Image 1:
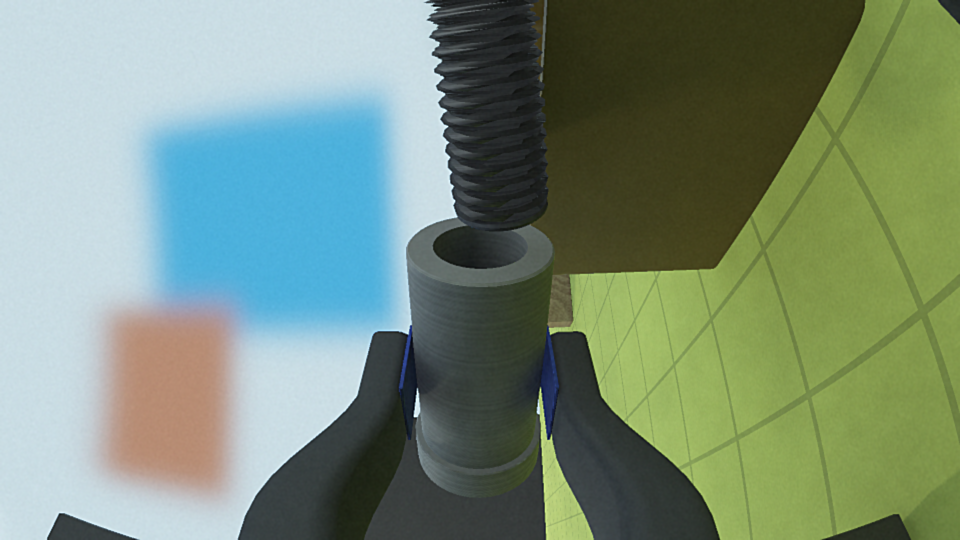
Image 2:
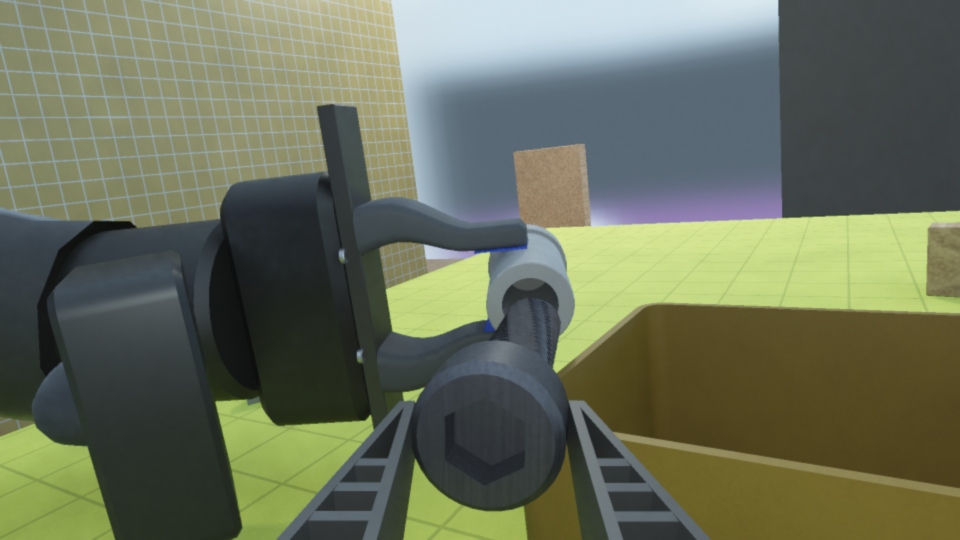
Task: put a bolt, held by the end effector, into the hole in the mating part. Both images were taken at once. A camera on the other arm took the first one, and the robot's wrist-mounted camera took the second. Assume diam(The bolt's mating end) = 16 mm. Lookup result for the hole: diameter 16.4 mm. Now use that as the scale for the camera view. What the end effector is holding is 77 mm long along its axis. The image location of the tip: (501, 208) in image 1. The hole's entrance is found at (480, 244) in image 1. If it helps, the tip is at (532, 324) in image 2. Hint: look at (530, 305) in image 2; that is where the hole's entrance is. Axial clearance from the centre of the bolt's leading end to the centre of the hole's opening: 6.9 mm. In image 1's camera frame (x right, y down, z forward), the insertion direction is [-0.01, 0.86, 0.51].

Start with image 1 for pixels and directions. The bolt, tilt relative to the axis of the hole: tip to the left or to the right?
Right
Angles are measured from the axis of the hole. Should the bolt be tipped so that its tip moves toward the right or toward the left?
Its tip should move toward the left.
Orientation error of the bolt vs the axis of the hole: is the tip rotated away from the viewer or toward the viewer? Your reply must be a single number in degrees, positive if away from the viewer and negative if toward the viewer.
7
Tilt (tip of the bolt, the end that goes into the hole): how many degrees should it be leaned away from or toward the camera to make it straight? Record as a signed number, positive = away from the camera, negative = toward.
-7°
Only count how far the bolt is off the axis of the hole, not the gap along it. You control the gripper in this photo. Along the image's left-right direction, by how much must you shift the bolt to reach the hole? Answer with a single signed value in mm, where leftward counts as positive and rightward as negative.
+3 mm
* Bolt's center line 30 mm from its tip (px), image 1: (484, 26)
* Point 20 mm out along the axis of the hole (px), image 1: (481, 131)
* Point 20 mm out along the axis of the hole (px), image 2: (532, 328)
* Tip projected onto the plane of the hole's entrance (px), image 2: (531, 316)
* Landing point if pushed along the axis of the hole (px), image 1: (500, 244)
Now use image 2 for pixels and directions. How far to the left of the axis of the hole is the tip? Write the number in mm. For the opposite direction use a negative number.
0
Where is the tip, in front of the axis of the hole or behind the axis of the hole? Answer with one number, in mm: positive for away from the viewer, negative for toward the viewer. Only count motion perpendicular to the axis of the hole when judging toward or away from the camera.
3
